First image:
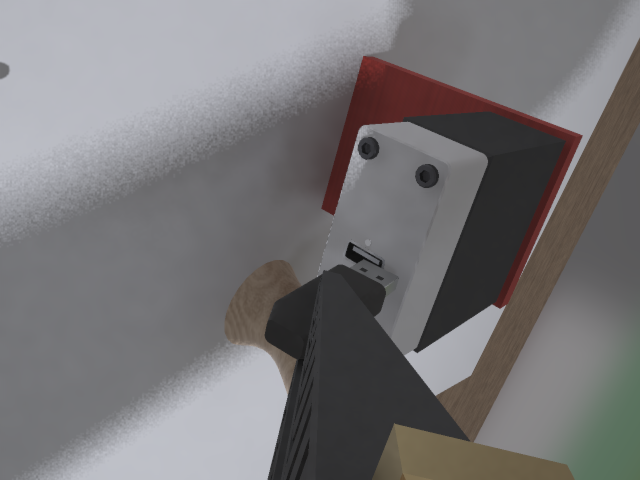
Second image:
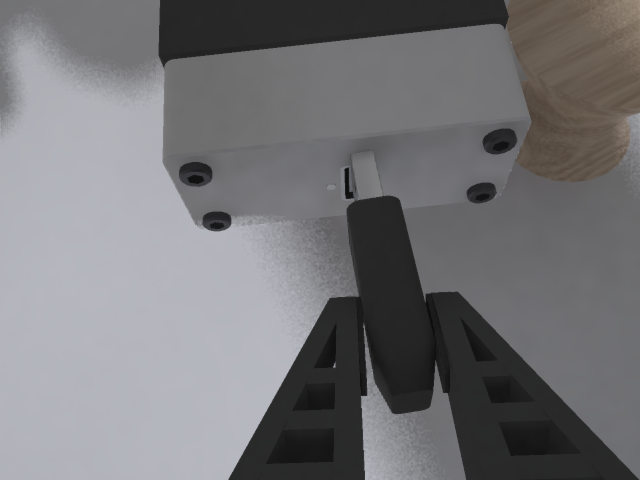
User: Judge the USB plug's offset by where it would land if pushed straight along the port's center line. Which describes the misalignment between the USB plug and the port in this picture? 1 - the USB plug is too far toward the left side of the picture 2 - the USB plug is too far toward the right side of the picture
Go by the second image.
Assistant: 2

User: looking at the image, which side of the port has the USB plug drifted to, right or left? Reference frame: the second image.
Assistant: right

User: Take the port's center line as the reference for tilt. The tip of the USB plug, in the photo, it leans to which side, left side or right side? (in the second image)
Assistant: left

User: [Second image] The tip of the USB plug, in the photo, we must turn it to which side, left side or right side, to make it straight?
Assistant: right

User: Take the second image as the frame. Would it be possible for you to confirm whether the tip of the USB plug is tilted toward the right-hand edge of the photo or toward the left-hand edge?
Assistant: It is tilted toward the left-hand edge.

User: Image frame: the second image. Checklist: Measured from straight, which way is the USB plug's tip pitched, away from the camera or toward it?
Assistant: The tip is pitched 6° away from the camera.

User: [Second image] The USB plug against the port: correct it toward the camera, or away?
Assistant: away
